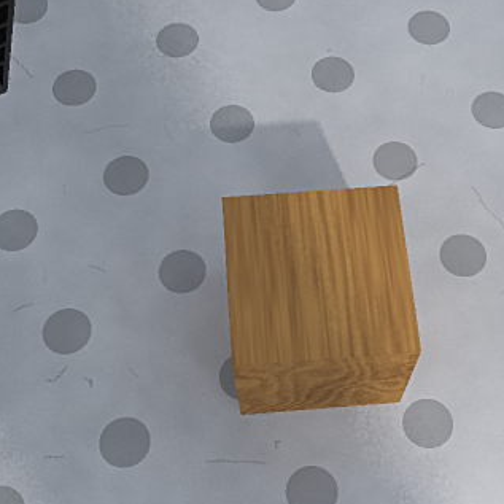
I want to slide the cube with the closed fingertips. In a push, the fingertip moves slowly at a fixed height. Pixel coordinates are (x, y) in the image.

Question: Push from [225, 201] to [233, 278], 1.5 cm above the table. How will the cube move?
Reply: It slides, and turns counterclockwise by about 30° (seen from above).
